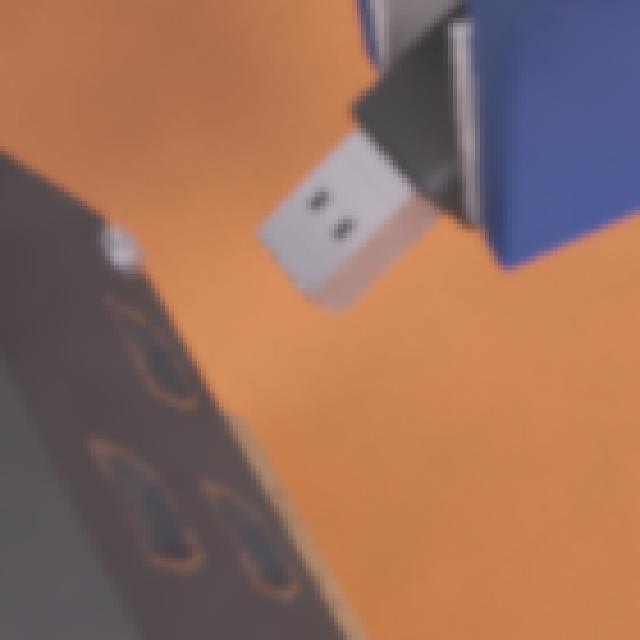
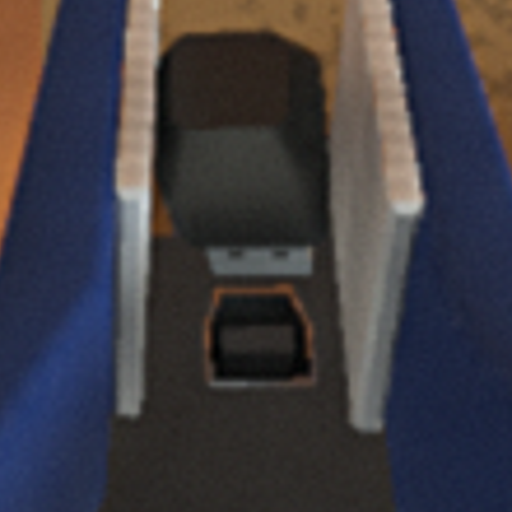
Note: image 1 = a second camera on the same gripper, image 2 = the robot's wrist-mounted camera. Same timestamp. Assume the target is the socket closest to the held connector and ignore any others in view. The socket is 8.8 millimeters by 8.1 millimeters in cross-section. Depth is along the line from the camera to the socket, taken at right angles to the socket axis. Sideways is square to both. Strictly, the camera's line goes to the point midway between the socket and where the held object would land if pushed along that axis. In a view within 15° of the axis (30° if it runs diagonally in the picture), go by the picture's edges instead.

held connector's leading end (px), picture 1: (302, 279)
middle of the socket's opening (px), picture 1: (155, 358)
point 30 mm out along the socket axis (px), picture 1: (472, 138)
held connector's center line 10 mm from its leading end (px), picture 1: (391, 190)
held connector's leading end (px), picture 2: (263, 232)
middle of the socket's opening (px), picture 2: (258, 335)
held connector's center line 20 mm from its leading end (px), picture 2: (242, 141)
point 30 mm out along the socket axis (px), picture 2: (288, 182)
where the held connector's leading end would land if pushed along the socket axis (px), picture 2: (252, 291)
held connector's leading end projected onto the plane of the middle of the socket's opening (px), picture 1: (177, 368)

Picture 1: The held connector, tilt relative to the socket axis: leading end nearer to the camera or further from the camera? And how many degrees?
1° further

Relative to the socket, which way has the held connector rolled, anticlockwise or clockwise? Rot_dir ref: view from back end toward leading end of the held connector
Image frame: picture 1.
clockwise

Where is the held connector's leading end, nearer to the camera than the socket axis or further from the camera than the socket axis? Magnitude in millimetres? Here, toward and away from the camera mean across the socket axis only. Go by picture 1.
3.6 mm further

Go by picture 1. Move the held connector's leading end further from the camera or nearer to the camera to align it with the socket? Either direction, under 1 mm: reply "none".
nearer

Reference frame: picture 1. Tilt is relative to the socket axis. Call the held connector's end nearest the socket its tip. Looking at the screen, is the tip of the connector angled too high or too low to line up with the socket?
Too low

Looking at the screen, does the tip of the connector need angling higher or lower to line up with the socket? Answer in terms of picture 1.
Higher

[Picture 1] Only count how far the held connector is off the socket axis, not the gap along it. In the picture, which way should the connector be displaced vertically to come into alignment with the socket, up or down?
Up

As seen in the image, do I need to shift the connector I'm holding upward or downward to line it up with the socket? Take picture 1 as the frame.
upward

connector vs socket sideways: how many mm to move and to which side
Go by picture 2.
1.2 mm, right
